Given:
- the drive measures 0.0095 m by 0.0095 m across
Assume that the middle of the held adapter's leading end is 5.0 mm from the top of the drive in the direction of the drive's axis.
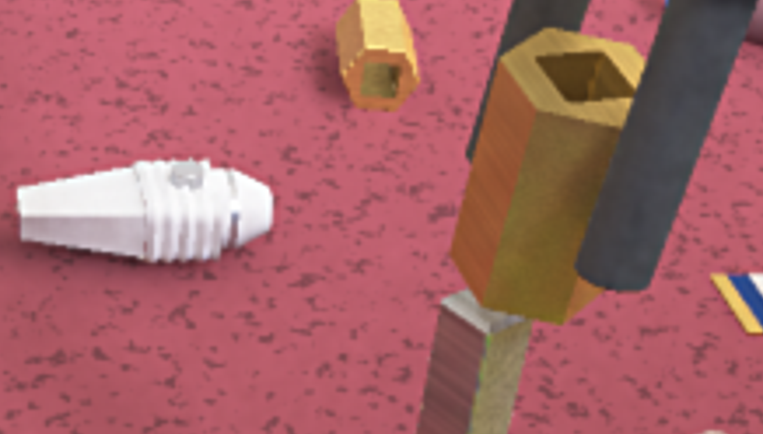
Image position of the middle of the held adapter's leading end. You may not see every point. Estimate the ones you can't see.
(526, 273)
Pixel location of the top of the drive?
(489, 301)
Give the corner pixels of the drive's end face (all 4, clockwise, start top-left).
(447, 296), (488, 278), (530, 306), (490, 325)
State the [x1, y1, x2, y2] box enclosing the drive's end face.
[447, 278, 530, 325]
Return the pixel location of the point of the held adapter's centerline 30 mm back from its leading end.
(582, 88)
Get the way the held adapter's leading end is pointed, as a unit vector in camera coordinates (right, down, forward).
[-0.13, 0.73, 0.67]
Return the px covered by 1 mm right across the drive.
7.5
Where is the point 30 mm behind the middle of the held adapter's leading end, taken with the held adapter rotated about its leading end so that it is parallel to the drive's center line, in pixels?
(572, 71)
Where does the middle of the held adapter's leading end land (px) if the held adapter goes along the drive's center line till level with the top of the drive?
(519, 304)
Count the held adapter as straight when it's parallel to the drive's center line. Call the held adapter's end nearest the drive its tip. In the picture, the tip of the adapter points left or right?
left
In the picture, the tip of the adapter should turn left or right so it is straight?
right
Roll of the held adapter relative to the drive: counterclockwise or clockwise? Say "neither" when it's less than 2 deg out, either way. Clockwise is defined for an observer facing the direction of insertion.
clockwise
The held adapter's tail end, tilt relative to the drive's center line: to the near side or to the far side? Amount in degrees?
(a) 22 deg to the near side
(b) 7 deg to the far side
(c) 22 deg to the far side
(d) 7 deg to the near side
d
